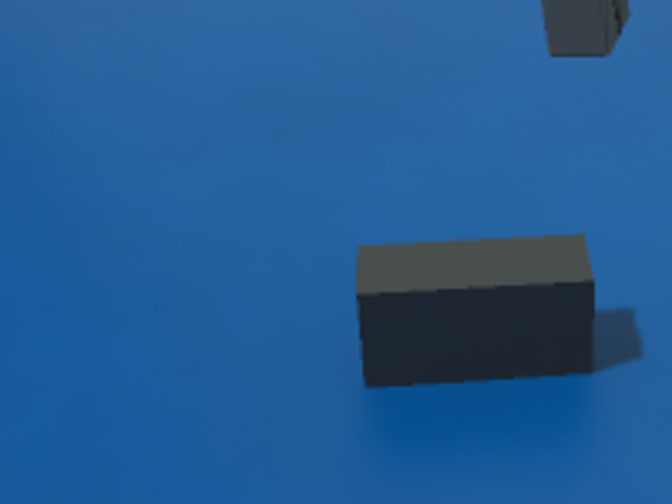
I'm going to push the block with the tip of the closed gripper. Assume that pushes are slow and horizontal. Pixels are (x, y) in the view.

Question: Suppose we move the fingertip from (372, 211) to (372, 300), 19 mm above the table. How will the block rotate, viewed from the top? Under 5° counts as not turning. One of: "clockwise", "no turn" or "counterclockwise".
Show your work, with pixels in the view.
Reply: In the view, it goes mostly down.
The center of mass is at (475, 310). Projected to the push's height, it's at (475, 292).
The push's line passes left of the center of mass.
Pushing down, left of the center of mass, turns it counterclockwise.
Answer: counterclockwise
